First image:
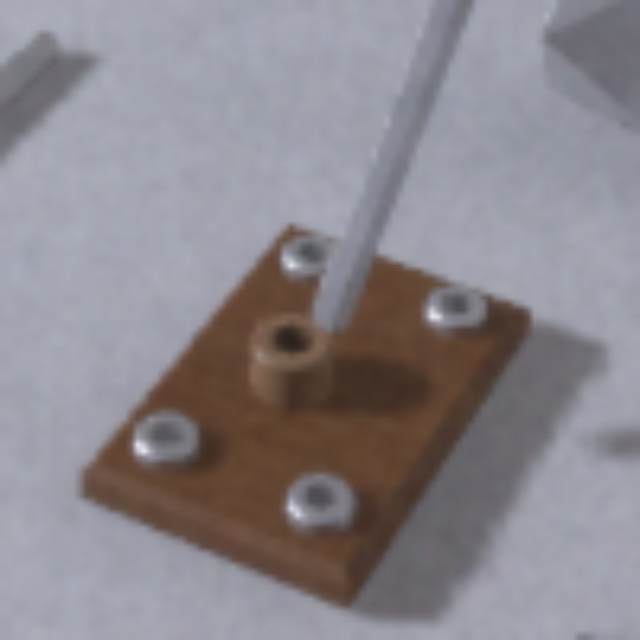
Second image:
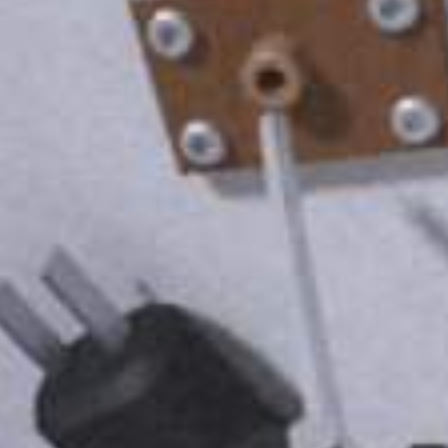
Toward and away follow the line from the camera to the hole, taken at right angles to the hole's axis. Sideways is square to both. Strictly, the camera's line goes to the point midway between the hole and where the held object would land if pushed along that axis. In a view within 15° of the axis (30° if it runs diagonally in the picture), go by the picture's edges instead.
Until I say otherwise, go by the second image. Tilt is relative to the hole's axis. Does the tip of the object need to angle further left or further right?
Further right
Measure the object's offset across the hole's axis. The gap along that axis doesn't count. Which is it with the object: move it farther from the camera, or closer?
Move it closer to the camera, 3 mm.
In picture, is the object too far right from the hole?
Yes
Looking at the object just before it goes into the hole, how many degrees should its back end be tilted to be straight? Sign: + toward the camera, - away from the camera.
+2°
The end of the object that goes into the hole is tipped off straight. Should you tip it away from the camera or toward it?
away
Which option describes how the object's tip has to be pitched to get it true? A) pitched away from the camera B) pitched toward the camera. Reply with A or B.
A
